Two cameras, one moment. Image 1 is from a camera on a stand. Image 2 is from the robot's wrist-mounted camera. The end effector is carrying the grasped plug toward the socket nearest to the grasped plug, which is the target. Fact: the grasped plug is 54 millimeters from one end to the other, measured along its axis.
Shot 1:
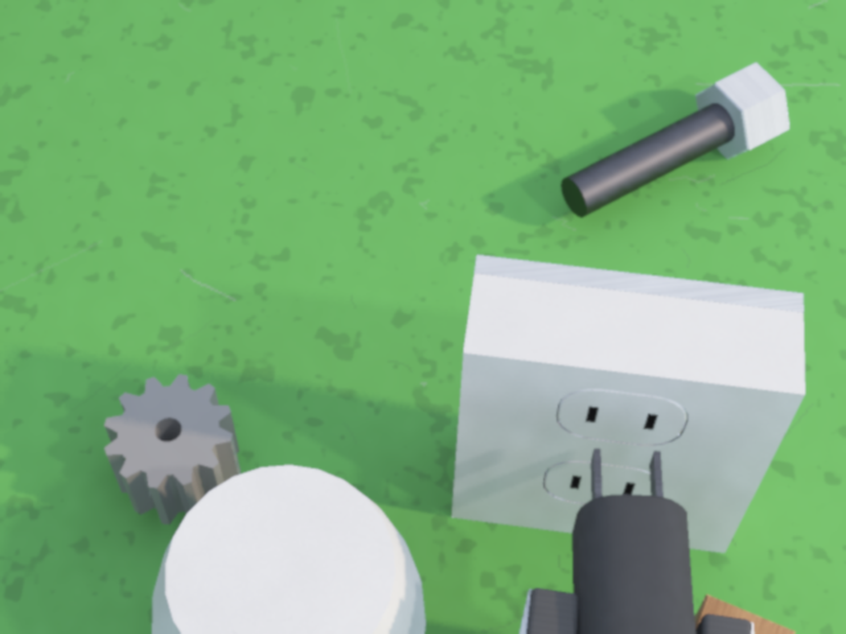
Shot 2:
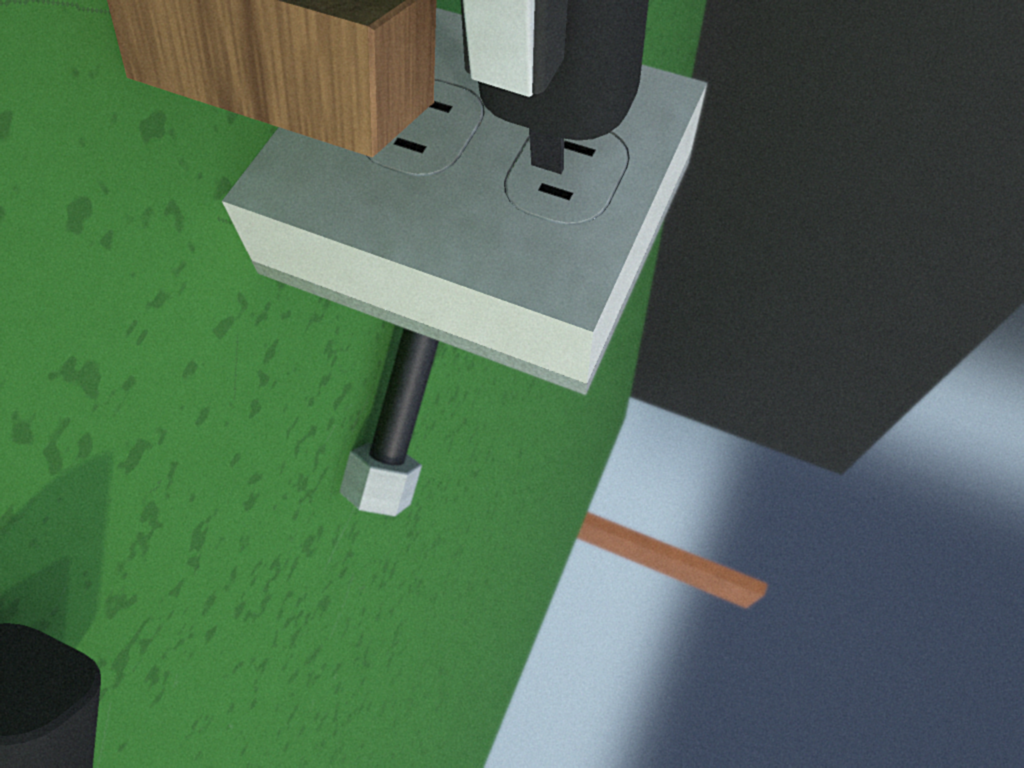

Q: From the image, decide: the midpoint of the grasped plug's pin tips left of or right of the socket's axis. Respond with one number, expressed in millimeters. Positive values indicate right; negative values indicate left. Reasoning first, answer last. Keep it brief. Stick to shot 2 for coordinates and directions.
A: Tip at (560, 143), socket at (567, 169)
Gap along the axis ≈ 8.2 mm
Pushed straight in, it lands at (558, 172)
Its miss has a component of 8.2 px left
Scale that way ≈ 4.85 px/mm
Offset = 8.2 / 4.85 = 1.7 mm
Answer: -1.7
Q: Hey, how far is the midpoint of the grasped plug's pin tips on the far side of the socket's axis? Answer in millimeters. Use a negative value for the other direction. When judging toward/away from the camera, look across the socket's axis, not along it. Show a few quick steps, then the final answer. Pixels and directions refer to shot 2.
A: Shot 2: tip at (560, 143), socket at (567, 169)
Shot 1: tip at (625, 455), socket at (621, 418)
Let g be the gap along the axis, d the offset away from shot 2's camera, and s the offset to the right in shot 2
s ≈ -1.7 mm
In shot 2 it looks 4.9 mm out along the axis: 0.68 g + 0.73 d + 0.01 s = 4.9
In shot 1 it looks 1.3 mm across the axis (right is positive): -0.97 d - 0.24 s = 1.3
Solving: g = 8.2 mm, d = -0.9 mm
Answer: -0.9
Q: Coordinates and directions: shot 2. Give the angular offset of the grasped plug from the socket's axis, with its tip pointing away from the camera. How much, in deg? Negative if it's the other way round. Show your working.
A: If it were straight, the grasped plug would be seen about 45° from end-on
It's seen about 40° from end-on
Its back end leans 45 - 40 = 5° towards the camera, so its tip points away from the camera
Answer: 5
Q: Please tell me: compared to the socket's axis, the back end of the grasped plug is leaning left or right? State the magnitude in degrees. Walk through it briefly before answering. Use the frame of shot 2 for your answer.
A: Tip at (560, 143)
10 mm back along its center line: (559, 107)
If it were straight, that would be at (561, 104)
The difference has a component of 1.9 px left
At about 5.37 px/mm, that's 1.9 / 5.37 = 0.4 mm
Its back end leans asin(0.4 / 10) = 2° that way, so its tip points right
Answer: Left, 2 degrees
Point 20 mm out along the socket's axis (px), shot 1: (616, 501)
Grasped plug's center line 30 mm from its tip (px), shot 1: (631, 588)
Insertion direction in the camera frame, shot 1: [0.14, -0.83, 0.54]
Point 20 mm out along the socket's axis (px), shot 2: (571, 93)
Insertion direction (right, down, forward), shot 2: [0.02, 0.47, 0.88]
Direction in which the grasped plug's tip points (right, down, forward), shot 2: [0.06, 0.39, 0.92]
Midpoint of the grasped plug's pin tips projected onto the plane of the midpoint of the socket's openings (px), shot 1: (627, 421)
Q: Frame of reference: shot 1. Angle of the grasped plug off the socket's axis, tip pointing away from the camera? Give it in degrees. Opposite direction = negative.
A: -1
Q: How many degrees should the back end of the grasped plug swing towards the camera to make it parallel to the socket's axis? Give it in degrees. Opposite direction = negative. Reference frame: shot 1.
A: 1
